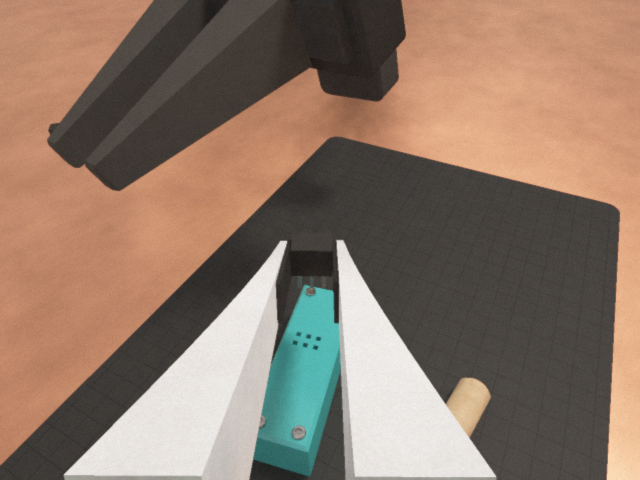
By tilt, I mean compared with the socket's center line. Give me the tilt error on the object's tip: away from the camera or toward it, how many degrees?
Toward the camera, 4°
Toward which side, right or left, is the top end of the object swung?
right
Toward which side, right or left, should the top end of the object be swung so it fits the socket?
left
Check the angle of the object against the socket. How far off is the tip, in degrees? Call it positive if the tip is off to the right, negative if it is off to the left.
-2°
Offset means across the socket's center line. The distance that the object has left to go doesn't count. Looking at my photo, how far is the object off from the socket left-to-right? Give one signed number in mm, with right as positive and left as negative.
+4 mm
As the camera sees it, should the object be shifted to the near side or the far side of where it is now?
the near side
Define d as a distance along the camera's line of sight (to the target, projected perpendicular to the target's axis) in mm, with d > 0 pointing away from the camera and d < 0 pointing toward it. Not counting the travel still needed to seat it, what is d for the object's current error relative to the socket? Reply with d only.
1
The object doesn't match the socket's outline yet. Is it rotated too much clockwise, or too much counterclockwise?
It's rotated too much counterclockwise.
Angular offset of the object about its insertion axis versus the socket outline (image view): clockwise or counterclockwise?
counterclockwise
